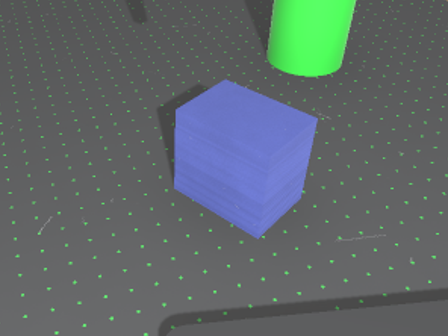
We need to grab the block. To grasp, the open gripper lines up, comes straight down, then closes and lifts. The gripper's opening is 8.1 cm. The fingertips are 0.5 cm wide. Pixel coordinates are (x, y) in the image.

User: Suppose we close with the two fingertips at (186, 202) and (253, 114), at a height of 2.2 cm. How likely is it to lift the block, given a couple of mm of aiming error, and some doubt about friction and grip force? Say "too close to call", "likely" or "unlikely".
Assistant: likely
